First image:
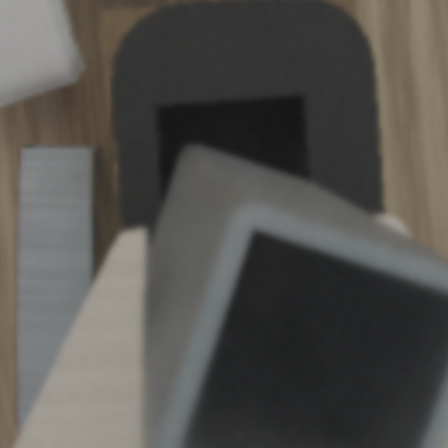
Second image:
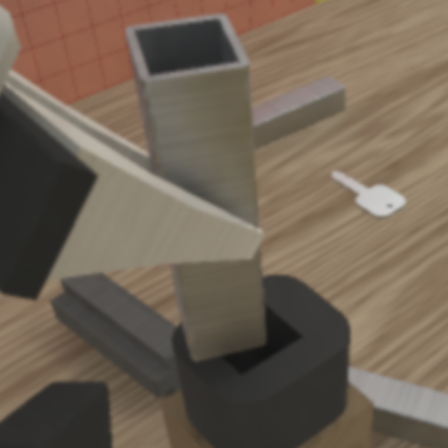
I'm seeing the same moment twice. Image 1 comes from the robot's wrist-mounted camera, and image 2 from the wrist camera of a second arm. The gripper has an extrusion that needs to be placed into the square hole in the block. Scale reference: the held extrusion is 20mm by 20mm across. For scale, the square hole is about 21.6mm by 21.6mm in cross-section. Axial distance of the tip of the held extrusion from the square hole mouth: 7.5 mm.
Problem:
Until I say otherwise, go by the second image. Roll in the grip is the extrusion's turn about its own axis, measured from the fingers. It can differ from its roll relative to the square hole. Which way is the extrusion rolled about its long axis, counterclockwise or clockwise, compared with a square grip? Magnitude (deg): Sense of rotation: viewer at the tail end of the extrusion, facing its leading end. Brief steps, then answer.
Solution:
Across its leading end, its midline runs from [185, 333] to [257, 317]
Square in the fingers, that would run from [190, 343] to [251, 307]
So it's rolled about 22° clockwise
Answer: 22° clockwise
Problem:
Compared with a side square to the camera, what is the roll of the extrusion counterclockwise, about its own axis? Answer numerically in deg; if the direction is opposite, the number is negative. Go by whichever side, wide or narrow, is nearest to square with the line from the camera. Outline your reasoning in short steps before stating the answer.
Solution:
Across its leading end, its midline runs from [185, 333] to [257, 317]
Square to the camera, that would run from [184, 330] to [258, 320]
So it's rolled about 8° counterclockwise
Answer: 8
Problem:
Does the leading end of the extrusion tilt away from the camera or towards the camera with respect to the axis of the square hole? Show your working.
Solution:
If it were straight, the extrusion would be seen about 44° from end-on
It's seen about 41° from end-on
Its tail end leans 44 - 41 = 3° towards the camera, so its leading end points away from the camera
Answer: away
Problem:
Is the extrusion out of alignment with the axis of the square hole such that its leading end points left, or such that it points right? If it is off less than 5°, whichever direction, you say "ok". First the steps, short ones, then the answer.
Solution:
Leading end at [221, 325]
50 mm back along its center line: [202, 178]
If it were straight, that would be at [201, 171]
The difference has a component of 0.3 px right
At about 4.58 px/mm, that's 0.3 / 4.58 = 0.1 mm
Its tail end leans asin(0.1 / 50) = 0° that way
Answer: ok
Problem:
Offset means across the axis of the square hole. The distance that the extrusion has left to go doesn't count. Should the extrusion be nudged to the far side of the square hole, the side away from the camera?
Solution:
Yes
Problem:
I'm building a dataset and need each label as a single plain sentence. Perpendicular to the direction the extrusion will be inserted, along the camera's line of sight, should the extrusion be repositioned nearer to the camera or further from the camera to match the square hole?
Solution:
It should be repositioned further from the camera.
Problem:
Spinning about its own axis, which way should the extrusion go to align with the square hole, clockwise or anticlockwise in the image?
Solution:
It should go anticlockwise.
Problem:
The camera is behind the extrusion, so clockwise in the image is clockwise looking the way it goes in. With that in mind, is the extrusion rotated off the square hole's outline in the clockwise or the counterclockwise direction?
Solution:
It's rotated off in the clockwise direction.
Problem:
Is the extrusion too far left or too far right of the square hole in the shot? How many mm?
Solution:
Left, 7.1 mm
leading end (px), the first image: [230, 232]
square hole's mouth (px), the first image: [234, 174]
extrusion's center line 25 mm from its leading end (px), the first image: [248, 258]
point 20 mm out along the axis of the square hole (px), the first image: [241, 183]
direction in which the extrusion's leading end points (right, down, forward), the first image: [-0.18, -0.16, 0.97]
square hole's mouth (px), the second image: [248, 333]
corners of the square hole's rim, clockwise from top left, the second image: [194, 331], [255, 295], [303, 336], [241, 375]
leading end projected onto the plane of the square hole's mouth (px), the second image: [224, 343]
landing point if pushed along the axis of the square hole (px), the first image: [228, 226]
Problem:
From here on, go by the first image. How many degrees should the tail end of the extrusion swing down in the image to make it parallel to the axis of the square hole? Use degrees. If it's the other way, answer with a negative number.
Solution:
-1
